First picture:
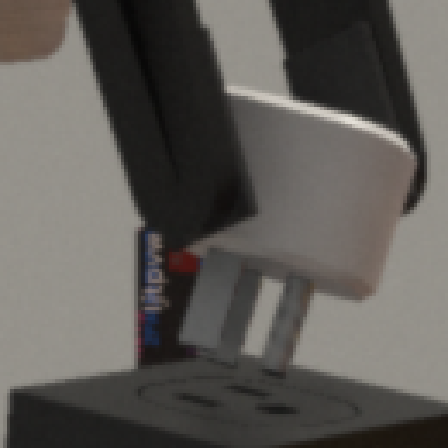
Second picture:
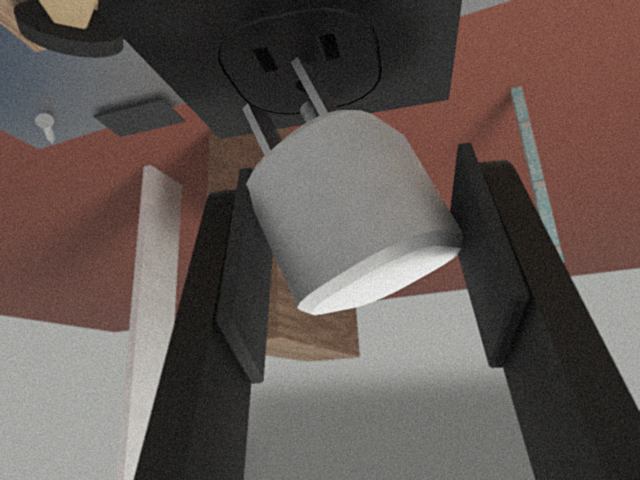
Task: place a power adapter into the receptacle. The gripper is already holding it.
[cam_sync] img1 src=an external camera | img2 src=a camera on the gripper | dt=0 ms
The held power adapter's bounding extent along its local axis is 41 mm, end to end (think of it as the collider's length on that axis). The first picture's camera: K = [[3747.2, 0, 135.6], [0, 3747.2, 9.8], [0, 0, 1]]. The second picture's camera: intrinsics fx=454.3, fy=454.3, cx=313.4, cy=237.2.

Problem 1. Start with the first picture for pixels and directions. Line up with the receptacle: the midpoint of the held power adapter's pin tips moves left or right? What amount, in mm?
Right, 2.3 mm

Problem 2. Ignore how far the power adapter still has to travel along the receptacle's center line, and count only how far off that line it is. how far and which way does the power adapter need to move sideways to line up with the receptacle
2.3 mm right

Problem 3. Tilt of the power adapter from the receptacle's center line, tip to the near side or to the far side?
Near side

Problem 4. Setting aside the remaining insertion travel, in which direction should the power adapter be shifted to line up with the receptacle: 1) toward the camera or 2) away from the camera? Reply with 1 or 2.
2

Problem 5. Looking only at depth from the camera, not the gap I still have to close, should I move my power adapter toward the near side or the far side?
Toward the far side.

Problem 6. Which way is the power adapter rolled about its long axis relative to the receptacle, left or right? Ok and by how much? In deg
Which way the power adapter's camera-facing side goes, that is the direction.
Right, 21°

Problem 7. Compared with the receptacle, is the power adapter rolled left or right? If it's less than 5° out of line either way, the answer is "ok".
Right

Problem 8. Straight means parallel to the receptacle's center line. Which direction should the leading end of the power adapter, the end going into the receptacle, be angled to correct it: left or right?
right

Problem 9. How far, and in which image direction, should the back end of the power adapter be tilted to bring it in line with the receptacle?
13° to the left
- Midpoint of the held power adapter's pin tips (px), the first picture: [237, 364]
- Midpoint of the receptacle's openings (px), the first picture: [248, 401]
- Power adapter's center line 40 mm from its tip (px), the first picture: [312, 125]
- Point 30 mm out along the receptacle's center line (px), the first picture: [264, 214]
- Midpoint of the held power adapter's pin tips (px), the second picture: [293, 96]
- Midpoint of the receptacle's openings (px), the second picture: [303, 70]
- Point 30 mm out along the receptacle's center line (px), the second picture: [314, 212]
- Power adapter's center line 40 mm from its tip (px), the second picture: [388, 275]
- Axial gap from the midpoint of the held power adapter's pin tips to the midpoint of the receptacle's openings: 6.0 mm
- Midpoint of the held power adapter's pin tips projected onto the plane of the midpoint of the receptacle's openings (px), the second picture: [291, 69]
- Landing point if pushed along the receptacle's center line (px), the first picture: [233, 401]

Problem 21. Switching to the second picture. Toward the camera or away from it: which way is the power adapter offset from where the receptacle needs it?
Toward

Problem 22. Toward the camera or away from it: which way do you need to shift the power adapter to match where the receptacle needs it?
Away
